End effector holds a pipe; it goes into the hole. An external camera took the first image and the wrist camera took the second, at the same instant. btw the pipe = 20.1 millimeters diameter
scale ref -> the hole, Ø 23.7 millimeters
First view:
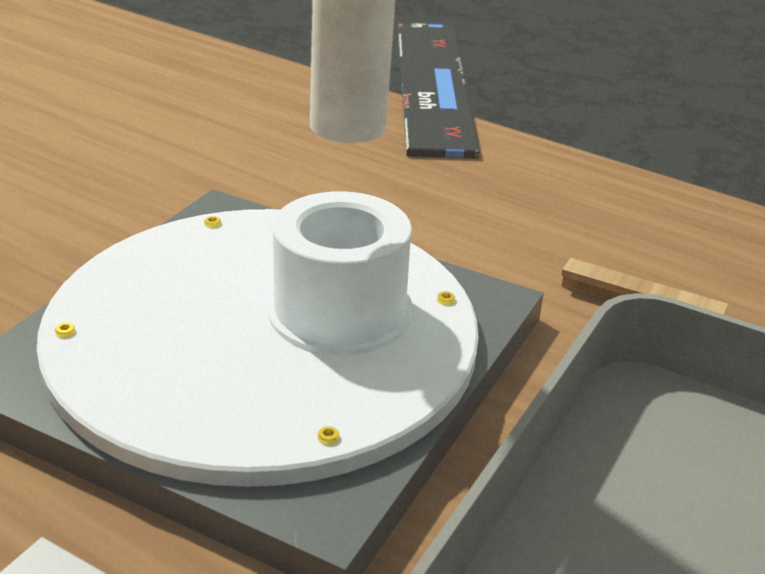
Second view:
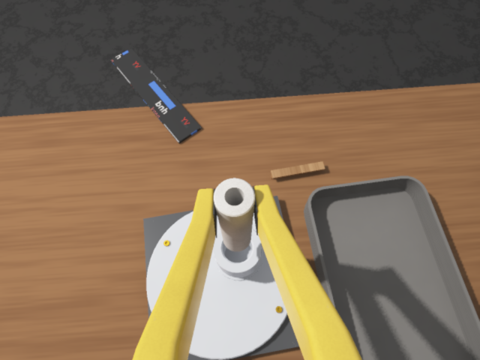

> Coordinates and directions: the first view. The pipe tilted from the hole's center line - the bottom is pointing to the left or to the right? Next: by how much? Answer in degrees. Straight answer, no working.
left, 1°

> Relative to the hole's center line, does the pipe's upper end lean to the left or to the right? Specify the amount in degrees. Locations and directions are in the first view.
right, 1°

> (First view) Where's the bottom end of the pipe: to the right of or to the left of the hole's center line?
right

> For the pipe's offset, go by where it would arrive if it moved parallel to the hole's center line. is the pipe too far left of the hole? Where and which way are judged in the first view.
no
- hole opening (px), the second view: (237, 247)
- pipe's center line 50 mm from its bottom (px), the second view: (235, 215)
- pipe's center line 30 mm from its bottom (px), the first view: (353, 14)
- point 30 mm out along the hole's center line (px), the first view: (344, 126)

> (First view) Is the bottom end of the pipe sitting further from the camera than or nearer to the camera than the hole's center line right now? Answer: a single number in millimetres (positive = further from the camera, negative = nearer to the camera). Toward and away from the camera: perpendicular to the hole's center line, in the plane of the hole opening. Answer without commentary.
-0.2
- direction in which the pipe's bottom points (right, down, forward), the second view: [0.01, 0.41, 0.91]
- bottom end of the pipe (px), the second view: (237, 237)
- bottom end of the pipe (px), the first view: (348, 125)
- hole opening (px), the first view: (342, 224)
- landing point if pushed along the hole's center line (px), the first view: (345, 225)

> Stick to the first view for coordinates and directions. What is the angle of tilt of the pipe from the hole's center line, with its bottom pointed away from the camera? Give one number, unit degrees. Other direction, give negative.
0
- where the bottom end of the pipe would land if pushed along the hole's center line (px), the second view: (238, 246)
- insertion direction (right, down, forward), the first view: [-0.04, 0.83, 0.56]
